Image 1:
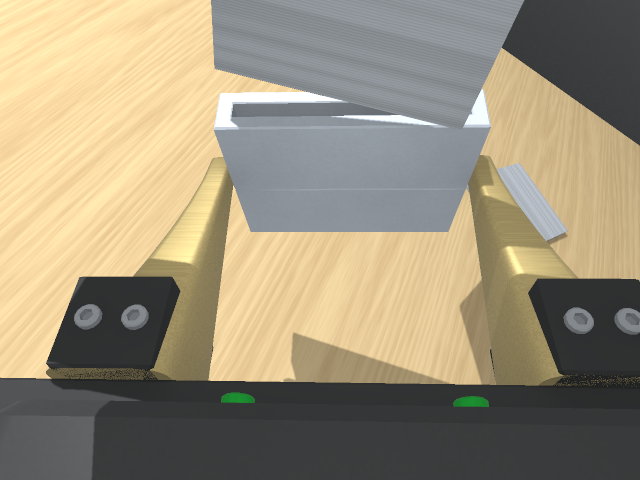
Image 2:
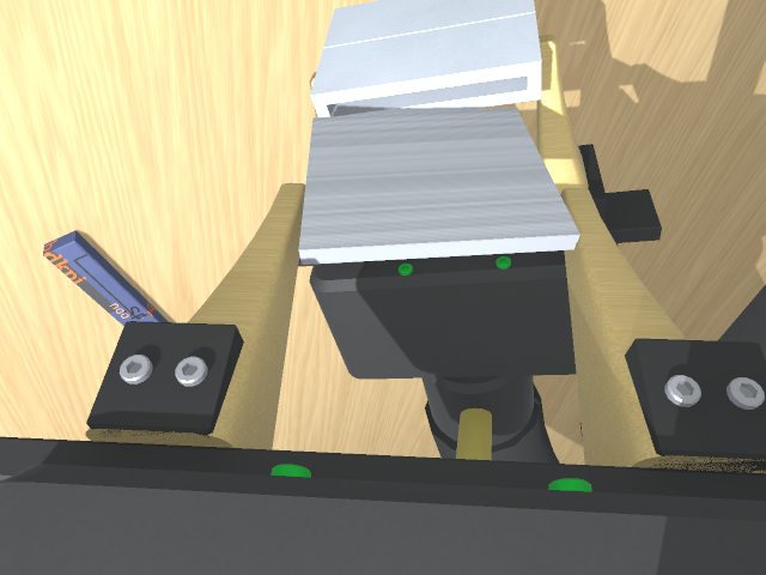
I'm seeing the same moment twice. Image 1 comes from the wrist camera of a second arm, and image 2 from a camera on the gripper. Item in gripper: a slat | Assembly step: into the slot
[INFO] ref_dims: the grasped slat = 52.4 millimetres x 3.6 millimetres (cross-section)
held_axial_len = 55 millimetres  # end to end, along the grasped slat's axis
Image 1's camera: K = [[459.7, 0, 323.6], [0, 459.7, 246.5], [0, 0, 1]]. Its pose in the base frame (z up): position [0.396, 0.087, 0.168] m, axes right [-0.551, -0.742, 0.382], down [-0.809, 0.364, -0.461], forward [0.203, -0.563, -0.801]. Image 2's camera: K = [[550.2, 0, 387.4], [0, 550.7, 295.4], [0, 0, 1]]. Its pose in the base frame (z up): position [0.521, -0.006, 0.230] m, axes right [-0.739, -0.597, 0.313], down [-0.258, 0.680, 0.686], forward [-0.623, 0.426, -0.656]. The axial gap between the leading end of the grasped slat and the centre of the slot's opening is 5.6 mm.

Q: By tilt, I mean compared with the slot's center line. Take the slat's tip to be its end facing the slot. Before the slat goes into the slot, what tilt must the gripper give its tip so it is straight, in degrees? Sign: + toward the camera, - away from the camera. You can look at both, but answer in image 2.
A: +12°

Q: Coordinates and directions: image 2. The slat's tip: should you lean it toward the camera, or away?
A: toward

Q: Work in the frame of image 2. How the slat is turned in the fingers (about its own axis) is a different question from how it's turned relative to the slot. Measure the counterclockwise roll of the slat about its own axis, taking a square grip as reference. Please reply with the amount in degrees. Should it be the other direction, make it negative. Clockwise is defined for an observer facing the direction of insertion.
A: 0

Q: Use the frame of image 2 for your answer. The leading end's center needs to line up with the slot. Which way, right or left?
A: Right

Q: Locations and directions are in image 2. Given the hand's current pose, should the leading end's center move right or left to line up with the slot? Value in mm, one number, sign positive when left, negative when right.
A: -1.9

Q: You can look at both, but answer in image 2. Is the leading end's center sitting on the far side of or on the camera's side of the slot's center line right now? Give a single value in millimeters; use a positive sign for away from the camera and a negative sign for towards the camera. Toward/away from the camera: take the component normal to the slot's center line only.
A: +2.4

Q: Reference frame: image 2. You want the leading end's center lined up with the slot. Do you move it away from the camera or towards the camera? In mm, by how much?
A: 2.4 mm towards

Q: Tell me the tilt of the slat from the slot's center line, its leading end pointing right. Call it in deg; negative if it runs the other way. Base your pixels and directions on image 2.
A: -8

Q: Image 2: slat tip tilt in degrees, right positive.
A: -8

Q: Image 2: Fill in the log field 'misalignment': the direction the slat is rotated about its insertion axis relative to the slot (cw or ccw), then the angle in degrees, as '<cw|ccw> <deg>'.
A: cw 11

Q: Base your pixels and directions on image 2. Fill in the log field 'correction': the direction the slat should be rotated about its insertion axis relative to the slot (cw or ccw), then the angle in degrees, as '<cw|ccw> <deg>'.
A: ccw 11
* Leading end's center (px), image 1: (339, 95)
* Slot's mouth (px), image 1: (350, 108)
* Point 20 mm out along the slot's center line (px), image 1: (351, 27)
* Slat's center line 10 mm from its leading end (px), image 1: (348, 50)
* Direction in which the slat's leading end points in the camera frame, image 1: [-0.14, 0.59, 0.79]
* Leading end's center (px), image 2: (414, 118)
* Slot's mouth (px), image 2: (423, 98)
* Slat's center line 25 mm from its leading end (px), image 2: (424, 168)
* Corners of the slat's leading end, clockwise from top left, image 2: (312, 117), (515, 106), (514, 120), (314, 130)
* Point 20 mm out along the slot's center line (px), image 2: (419, 148)
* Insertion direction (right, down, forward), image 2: [0.09, -0.81, 0.58]
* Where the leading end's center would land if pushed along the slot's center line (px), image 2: (415, 105)
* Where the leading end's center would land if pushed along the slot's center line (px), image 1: (339, 114)
